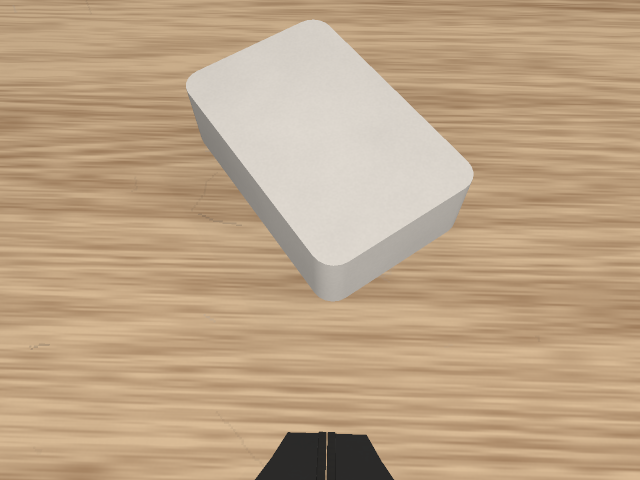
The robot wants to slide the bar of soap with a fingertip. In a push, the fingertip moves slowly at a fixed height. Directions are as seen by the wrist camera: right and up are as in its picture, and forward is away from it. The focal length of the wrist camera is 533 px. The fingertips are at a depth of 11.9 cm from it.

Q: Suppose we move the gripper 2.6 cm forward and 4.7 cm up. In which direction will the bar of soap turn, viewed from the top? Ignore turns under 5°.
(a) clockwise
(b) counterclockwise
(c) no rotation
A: c

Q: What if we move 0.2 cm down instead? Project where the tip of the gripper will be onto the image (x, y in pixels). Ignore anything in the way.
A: (326, 455)
